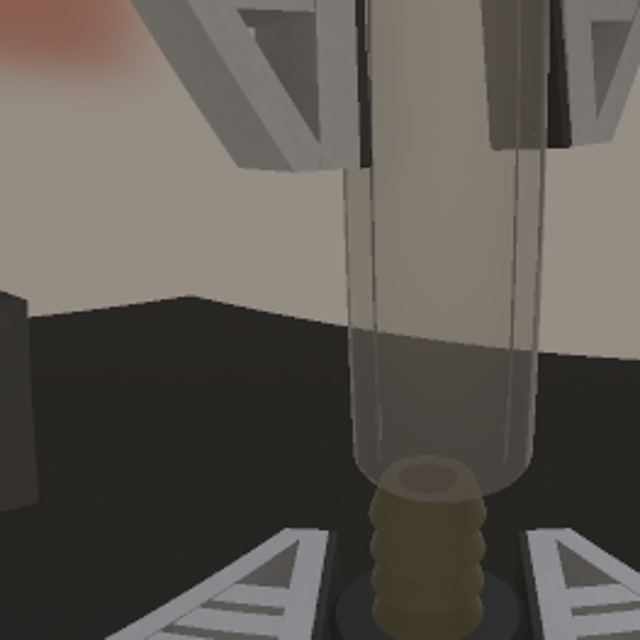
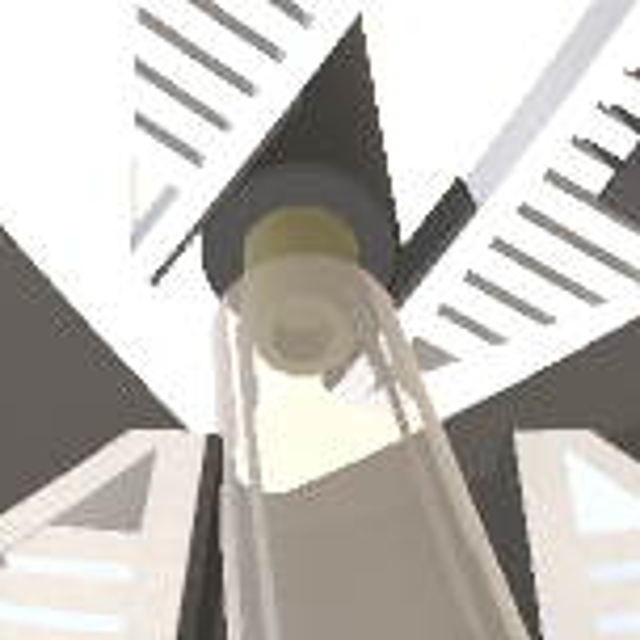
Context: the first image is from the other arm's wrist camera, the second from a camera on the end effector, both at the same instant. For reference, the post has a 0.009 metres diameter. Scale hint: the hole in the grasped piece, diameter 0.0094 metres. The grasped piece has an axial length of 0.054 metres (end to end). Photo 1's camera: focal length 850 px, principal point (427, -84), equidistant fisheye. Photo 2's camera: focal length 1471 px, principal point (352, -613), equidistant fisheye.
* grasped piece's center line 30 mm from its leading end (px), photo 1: (444, 52)
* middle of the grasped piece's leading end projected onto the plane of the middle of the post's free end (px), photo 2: (304, 312)
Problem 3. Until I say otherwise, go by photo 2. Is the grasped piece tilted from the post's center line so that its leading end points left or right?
left
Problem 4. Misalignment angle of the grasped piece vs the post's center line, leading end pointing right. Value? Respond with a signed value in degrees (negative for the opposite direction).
-4
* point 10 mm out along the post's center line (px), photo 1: (427, 366)
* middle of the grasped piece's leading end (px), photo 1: (443, 450)
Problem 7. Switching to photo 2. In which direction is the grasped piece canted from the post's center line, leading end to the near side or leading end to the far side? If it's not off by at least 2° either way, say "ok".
far side
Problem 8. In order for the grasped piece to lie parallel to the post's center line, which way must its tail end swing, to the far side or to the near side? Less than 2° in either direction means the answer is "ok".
far side
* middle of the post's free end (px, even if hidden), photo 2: (302, 336)
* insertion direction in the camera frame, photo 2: [-0.04, 0.15, 0.99]
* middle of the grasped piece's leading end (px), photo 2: (305, 335)
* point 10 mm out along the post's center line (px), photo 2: (304, 405)
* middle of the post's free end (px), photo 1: (427, 477)
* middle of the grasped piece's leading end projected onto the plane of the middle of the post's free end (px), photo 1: (442, 489)
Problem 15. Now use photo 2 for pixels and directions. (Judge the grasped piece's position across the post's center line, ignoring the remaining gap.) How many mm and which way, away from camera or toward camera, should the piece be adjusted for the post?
2 mm away from the camera.
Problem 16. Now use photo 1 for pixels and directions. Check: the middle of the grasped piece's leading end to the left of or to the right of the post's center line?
right
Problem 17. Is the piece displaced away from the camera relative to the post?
No
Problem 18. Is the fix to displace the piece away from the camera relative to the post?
Yes
